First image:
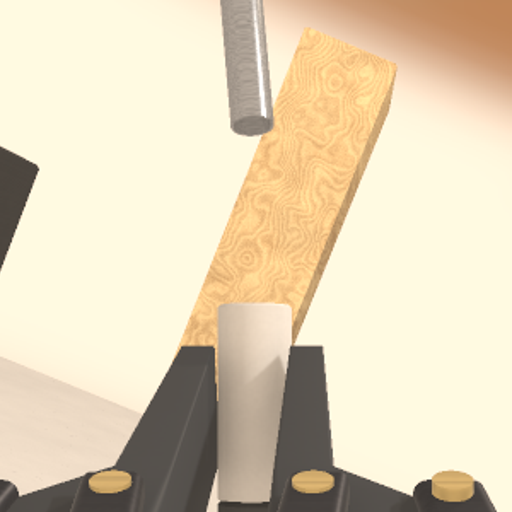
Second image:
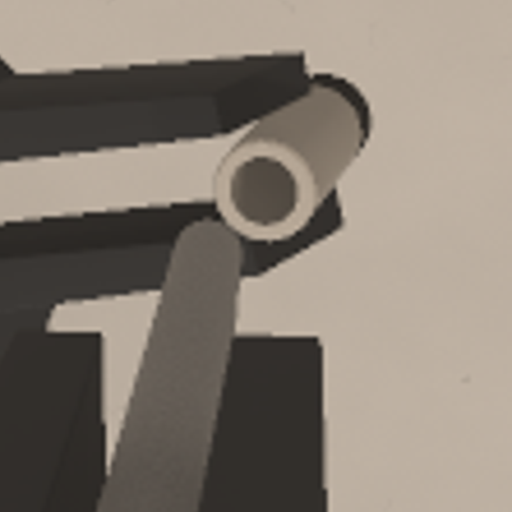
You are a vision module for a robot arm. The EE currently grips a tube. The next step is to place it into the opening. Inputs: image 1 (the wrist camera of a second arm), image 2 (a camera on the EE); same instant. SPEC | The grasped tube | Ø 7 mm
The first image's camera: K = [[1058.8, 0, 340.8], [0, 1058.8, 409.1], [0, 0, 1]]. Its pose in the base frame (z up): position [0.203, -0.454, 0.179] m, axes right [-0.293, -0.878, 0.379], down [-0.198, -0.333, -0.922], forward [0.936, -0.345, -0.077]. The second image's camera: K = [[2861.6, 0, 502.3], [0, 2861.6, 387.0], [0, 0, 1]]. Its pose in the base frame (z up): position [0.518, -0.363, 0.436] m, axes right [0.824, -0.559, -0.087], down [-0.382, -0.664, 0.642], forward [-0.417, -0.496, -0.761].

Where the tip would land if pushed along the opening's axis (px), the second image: (263, 188)
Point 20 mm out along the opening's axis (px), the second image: (226, 235)

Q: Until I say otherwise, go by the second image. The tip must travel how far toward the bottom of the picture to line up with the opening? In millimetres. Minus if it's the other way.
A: 0

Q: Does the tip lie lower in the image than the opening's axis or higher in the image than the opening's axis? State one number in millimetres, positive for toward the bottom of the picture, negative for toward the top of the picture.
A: 0
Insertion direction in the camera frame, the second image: [0.12, -0.30, 0.95]
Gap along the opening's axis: 29 mm
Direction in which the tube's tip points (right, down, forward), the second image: [-0.08, -0.16, 0.98]
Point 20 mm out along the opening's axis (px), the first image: (254, 180)
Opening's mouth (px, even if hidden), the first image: (254, 305)
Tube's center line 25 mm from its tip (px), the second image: (202, 282)
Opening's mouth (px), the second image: (263, 191)
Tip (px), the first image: (252, 125)
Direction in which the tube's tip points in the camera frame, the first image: [0.10, 0.97, -0.21]

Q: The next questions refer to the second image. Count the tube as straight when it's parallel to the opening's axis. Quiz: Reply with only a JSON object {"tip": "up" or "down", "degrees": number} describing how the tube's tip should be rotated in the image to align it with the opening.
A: {"tip": "up", "degrees": 8}

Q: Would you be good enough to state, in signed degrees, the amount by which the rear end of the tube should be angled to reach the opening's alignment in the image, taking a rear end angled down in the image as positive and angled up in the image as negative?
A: +8°
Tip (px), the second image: (208, 253)
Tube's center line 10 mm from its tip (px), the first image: (247, 69)
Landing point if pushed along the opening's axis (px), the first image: (252, 305)

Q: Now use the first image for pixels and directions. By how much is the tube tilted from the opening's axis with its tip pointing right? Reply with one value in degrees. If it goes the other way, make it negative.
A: 5
